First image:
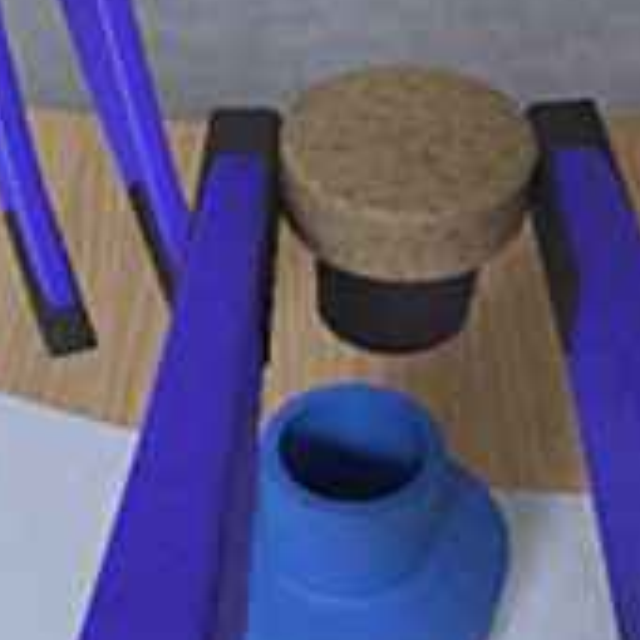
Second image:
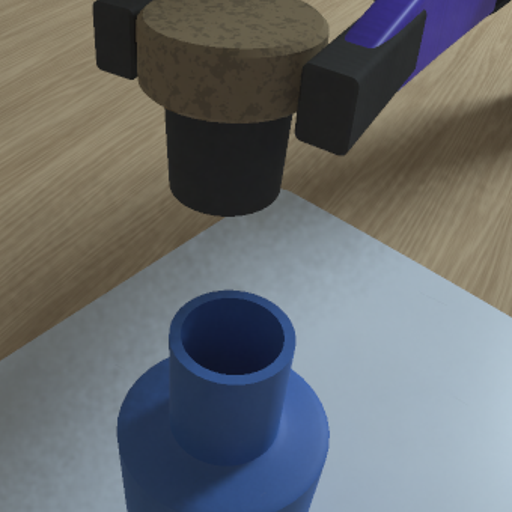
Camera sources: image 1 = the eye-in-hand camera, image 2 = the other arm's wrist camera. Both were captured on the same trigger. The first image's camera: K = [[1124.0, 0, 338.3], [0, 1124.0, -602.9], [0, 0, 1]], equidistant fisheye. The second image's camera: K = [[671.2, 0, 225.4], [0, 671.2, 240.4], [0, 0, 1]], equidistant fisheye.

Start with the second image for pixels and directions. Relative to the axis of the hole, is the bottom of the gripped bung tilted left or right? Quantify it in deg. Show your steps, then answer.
Bottom at (225, 182)
30 mm back along its center line: (232, 29)
If it were straight, that would be at (235, 30)
The difference has a component of 2.8 px left
At about 6.25 px/mm, that's 2.8 / 6.25 = 0.4 mm
Its back end leans asin(0.4 / 30) = 1° that way, so its bottom points right
Answer: 1 deg right
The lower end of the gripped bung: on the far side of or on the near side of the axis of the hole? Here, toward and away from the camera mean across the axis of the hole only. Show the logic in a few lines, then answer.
The second image: bottom at (225, 182), hole at (232, 334)
The first image: bottom at (393, 301), hole at (353, 447)
Let g be the gap along the axis, d the offset away from the second image's camera, and s the offset to the right in the second image
s ≈ -4.0 mm
In the second image it looks 27.4 mm out along the axis: 0.67 g + 0.74 d + 0.01 s = 27.4
In the first image it looks 21.6 mm out along the axis: 0.55 g - 0.72 d - 0.43 s = 21.6
Solving: g = 38.8 mm, d = 2.0 mm
Answer: Far side
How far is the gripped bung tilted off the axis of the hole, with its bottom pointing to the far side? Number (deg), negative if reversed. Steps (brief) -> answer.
If it were straight, the gripped bung would be seen about 55° from end-on
It's seen about 55° from end-on
Its back end leans 55 - 55 = 0°
Answer: 0
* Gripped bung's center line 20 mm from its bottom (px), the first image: (403, 204)
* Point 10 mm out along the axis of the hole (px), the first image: (354, 414)
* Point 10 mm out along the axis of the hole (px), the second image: (235, 302)
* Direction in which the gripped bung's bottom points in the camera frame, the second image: [-0.04, 0.77, 0.64]
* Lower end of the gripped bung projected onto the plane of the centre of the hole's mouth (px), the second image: (215, 326)
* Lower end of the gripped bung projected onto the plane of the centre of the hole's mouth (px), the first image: (382, 446)
